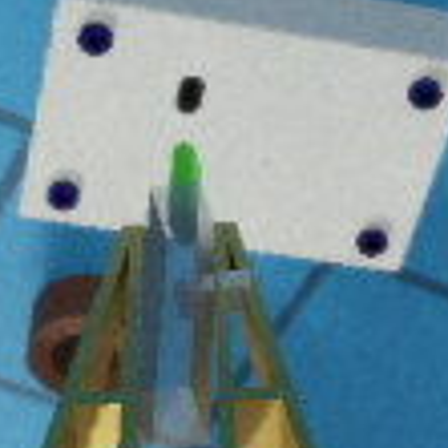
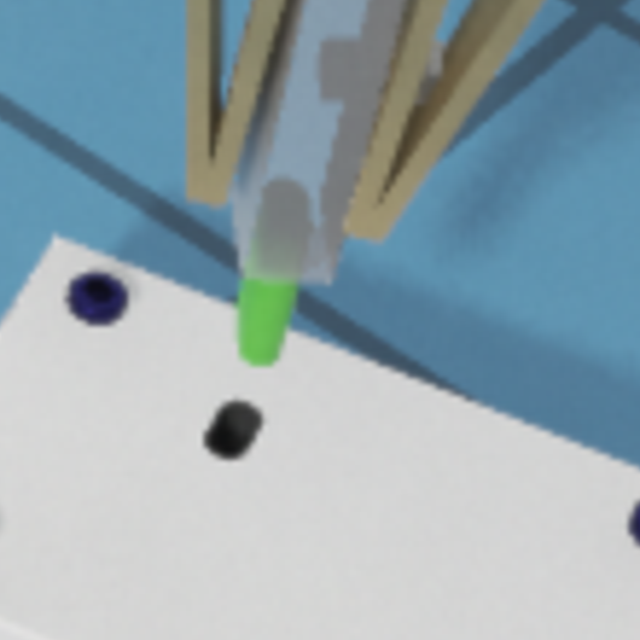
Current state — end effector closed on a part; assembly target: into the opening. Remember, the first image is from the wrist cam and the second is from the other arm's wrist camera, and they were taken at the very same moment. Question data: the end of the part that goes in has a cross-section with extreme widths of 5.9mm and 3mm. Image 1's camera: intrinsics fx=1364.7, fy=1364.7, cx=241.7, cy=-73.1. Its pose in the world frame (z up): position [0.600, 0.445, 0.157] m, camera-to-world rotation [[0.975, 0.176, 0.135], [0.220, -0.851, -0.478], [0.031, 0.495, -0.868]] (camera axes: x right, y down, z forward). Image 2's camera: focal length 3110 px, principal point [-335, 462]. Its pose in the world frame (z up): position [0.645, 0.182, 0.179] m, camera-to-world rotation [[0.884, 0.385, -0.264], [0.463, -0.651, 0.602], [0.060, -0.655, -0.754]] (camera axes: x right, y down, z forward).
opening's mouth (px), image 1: [190, 95]
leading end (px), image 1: [187, 160]
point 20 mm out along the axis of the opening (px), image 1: [189, 196]
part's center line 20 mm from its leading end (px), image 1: [179, 271]
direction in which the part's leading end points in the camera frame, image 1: [0.01, -0.48, 0.88]
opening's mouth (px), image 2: [233, 430]
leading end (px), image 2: [256, 338]
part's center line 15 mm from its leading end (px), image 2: [295, 178]
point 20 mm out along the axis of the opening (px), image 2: [291, 235]
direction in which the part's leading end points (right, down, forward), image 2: [-0.03, 0.68, 0.73]
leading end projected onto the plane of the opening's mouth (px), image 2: [225, 444]
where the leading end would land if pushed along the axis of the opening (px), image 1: [187, 105]
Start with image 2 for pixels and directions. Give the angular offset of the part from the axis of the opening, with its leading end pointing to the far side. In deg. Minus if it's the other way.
-1
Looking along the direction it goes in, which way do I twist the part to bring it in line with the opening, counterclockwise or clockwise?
Twist it 26° clockwise.
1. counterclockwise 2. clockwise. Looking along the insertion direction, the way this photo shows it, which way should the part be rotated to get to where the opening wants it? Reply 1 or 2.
2
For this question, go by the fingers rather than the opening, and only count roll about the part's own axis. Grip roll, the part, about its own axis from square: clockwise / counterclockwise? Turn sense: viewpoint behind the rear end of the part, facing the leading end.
counterclockwise
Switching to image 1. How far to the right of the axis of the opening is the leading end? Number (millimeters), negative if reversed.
0
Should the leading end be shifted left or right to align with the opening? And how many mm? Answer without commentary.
0 mm
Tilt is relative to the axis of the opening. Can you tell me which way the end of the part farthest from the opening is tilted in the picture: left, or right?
Left
